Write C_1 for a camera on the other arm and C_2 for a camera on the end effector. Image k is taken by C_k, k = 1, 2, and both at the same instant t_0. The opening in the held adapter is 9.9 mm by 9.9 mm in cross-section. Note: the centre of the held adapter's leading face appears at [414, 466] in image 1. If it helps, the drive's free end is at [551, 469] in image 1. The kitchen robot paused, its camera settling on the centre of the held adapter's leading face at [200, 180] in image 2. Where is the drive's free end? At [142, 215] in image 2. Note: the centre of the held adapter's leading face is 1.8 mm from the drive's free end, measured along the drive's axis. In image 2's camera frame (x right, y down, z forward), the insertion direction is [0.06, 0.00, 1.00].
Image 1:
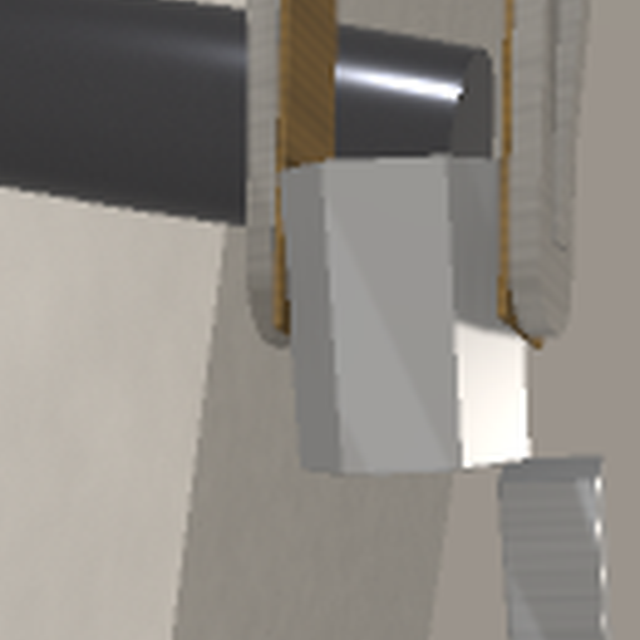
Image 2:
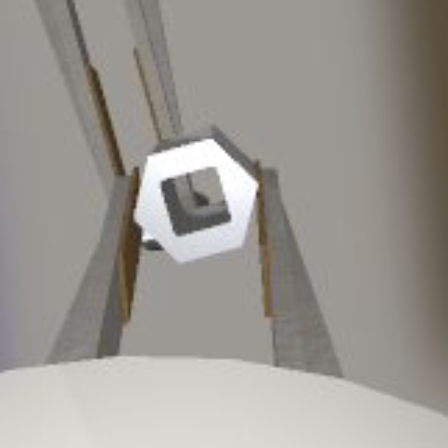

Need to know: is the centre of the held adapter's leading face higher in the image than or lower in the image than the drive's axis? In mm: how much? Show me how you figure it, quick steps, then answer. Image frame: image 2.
Leading end at [200, 180], drive at [142, 215]
Gap along the axis ≈ 1.8 mm
Pushed straight on, it lands at [201, 180]
Its miss has a component of 34.8 px up in the image
Scale that way ≈ 5.22 px/mm
Offset = 34.8 / 5.22 = 6.7 mm
Final answer: 6.7 mm higher
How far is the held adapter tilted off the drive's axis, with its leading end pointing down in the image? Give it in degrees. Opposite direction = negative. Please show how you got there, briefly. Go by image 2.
Leading end at [200, 180]
20 mm back along its center line: [197, 195]
If it were straight, that would be at [192, 175]
The difference has a component of 20.0 px down in the image
At about 5.81 px/mm, that's 20.0 / 5.81 = 3.4 mm
Its tail end leans asin(3.4 / 20) = 10° that way, so its leading end points up in the image
Final answer: -10
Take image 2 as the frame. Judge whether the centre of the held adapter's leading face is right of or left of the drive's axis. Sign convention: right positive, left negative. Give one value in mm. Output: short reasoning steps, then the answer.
Leading end at [200, 180], drive at [142, 215]
Gap along the axis ≈ 1.8 mm
Pushed straight on, it lands at [201, 180]
Its miss has a component of 58.9 px right
Scale that way ≈ 5.2 px/mm
Offset = 58.9 / 5.2 = 11.3 mm
Final answer: +11.3
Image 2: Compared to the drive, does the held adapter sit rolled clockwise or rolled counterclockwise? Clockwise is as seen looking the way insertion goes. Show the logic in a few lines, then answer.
Across its leading end, its midline runs from [149, 194] to [252, 165]
Matched to the drive, that would run from [148, 191] to [253, 168]
So it's rolled about 3° counterclockwise
Final answer: Counterclockwise
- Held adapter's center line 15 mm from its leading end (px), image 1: [404, 302]
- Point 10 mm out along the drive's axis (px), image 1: [544, 365]
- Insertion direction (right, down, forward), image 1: [0.05, 0.92, 0.39]
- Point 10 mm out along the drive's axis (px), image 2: [135, 214]
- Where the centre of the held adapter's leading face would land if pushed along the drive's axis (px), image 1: [416, 484]
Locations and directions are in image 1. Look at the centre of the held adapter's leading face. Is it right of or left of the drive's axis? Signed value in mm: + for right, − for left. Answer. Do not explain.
-12.9
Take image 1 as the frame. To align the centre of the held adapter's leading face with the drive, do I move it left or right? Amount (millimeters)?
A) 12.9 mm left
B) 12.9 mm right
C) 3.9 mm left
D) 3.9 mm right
B
